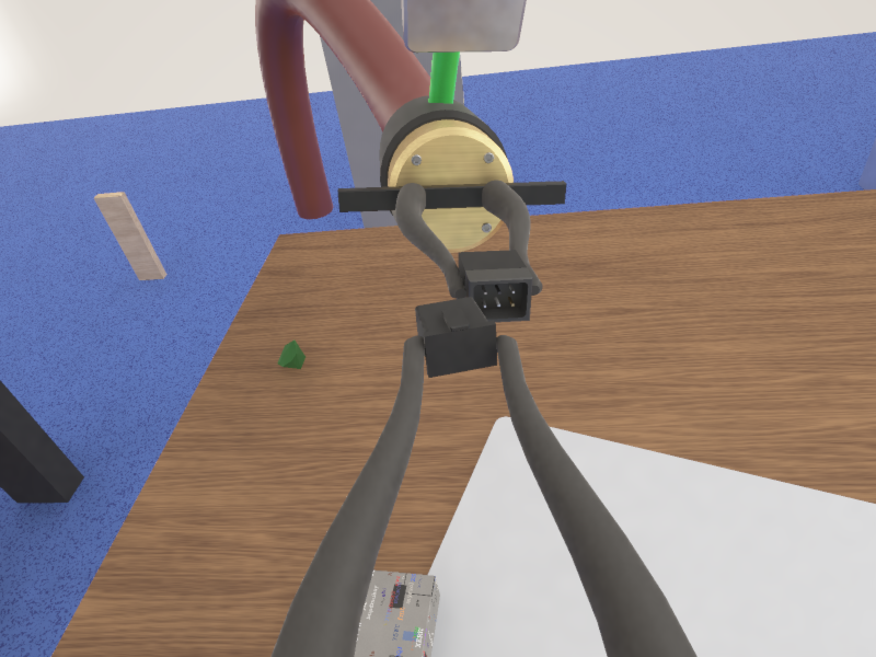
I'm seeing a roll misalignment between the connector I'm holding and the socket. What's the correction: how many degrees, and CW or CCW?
4° CW
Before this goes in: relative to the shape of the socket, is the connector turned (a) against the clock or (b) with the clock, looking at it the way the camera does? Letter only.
a
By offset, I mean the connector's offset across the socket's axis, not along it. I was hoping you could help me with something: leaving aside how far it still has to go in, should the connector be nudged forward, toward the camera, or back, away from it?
back
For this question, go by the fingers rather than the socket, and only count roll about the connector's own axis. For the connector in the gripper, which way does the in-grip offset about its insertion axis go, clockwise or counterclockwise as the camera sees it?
counterclockwise
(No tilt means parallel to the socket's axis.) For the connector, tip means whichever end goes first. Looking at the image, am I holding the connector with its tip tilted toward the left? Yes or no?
Yes
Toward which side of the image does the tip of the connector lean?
Left
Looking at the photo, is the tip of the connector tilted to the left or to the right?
To the left.
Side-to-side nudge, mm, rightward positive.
16 mm
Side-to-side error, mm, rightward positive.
-16 mm
